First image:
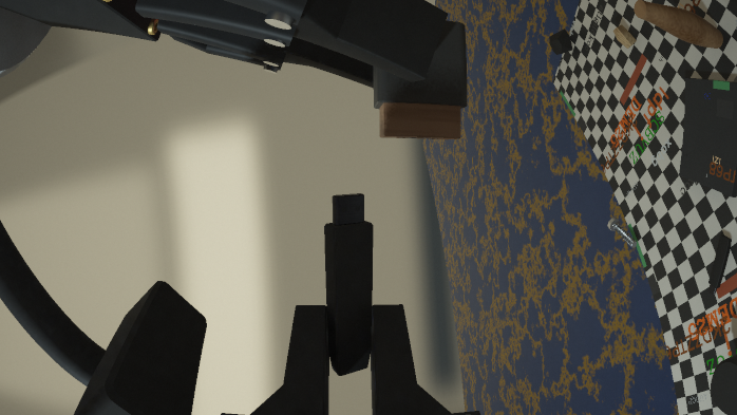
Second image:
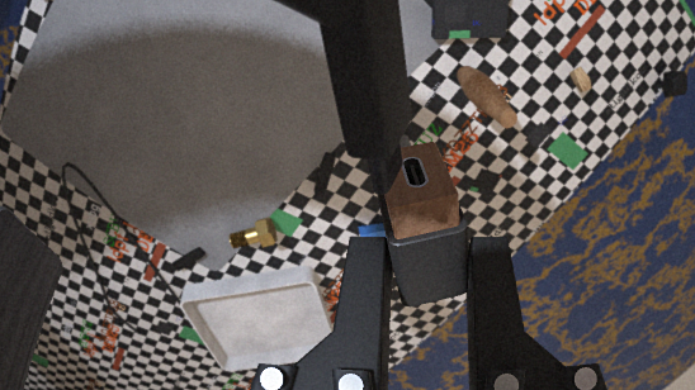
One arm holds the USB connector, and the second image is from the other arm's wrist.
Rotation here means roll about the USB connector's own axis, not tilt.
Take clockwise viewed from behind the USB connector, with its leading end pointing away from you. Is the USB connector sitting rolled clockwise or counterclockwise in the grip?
clockwise
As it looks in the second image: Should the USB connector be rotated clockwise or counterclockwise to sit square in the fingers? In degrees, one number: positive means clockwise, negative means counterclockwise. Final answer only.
-28
